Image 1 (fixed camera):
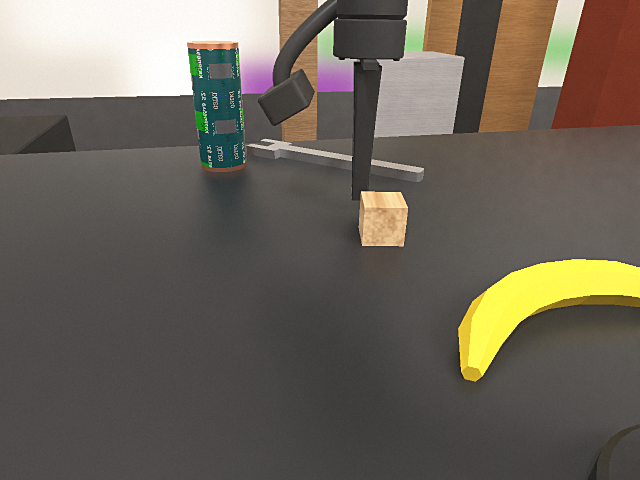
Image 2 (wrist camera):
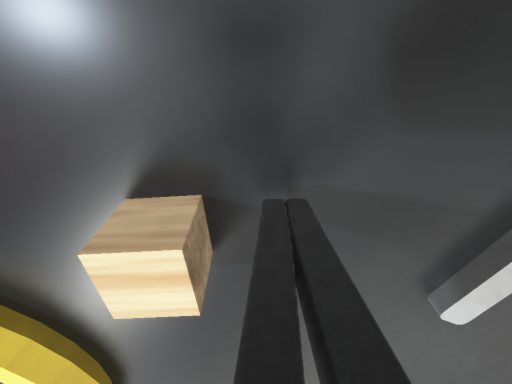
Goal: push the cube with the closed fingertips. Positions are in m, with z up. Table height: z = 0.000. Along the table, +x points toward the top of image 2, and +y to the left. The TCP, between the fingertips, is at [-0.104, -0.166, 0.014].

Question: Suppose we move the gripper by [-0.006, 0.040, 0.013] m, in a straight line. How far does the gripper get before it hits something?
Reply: About 0.026 m

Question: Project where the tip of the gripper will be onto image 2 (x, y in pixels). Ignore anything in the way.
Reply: [169, 250]

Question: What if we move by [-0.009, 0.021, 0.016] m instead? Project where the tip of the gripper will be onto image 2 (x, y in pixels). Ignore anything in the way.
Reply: [224, 264]

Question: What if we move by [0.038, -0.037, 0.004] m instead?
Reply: [422, 113]
